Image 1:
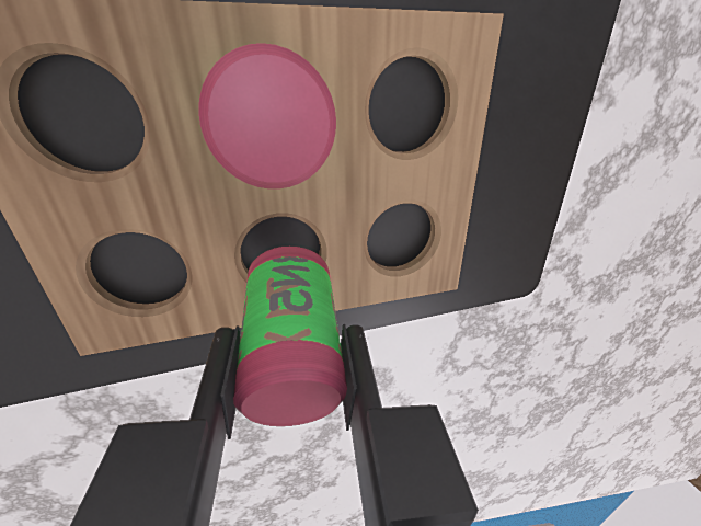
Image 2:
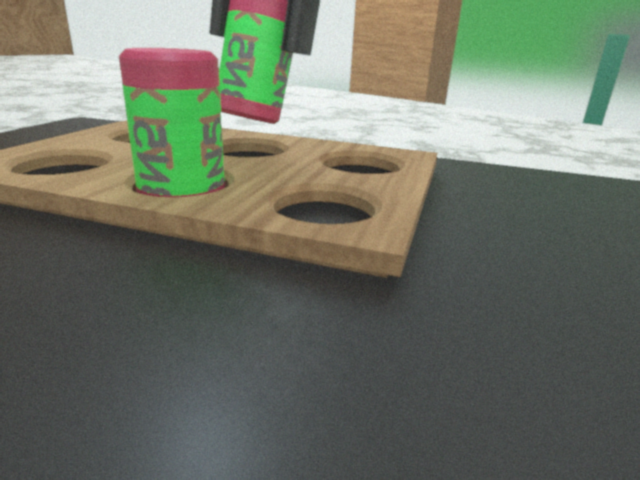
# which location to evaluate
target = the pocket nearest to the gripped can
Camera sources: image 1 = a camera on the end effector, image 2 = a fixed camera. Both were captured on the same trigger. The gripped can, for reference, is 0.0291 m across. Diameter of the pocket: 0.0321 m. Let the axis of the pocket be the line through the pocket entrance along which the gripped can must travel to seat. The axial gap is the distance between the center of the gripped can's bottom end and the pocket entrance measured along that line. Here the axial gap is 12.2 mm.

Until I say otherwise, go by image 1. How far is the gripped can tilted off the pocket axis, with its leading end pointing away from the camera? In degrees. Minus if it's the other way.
-13.6
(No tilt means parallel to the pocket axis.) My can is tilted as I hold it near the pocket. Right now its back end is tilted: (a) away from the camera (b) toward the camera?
a
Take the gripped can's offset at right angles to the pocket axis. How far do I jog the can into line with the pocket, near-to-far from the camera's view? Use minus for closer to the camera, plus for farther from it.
-1.4 mm
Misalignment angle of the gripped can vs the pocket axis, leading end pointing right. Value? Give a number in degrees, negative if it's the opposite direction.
7.5
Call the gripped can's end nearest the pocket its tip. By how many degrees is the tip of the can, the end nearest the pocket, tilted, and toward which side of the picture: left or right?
7.5° to the right
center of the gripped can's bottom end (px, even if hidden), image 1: (289, 273)
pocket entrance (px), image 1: (282, 256)
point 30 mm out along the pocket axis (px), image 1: (290, 297)
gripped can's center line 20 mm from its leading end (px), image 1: (290, 316)
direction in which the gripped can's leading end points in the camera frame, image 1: [-0.15, -0.66, 0.73]
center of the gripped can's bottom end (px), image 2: (246, 118)
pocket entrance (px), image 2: (248, 146)
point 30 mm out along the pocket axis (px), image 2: (246, 75)
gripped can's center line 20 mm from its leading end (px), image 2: (254, 70)
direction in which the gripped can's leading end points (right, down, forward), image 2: [-0.22, 0.95, 0.23]
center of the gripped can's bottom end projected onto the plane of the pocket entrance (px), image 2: (246, 145)
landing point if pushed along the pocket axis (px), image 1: (286, 259)
